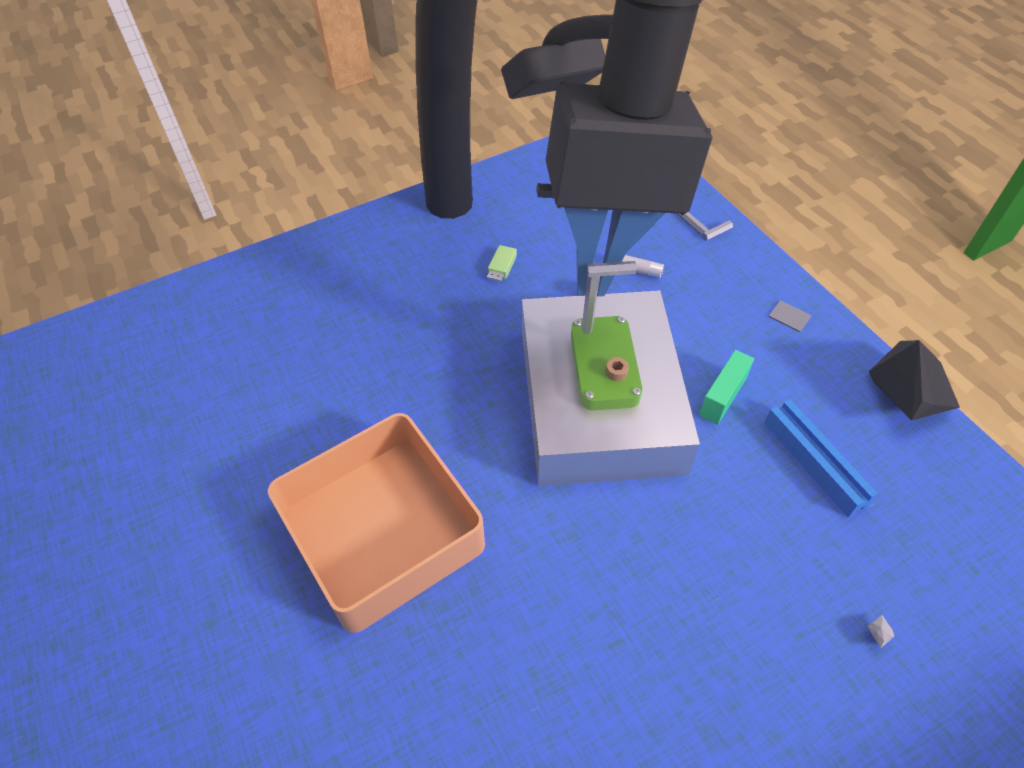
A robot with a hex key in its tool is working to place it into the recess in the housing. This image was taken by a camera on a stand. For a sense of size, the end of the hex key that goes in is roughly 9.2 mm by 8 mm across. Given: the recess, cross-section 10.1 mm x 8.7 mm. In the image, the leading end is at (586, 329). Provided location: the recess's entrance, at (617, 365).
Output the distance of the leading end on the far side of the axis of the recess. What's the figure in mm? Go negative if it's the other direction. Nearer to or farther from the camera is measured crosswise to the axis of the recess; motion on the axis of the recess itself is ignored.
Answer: 32.0
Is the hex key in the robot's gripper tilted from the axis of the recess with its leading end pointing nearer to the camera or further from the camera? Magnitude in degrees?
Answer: 10 degrees further
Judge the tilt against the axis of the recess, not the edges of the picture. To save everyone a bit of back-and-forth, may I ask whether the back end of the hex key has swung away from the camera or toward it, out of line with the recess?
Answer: Toward
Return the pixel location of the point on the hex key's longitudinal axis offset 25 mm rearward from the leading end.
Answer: (589, 313)
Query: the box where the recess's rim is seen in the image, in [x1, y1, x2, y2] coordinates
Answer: [611, 361, 623, 370]
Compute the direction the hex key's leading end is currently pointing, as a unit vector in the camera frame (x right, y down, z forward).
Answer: [0.02, 0.45, 0.89]
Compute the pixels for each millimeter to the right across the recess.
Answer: 1.3
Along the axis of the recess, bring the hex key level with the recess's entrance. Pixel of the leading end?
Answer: (586, 330)
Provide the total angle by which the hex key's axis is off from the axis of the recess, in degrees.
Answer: 10
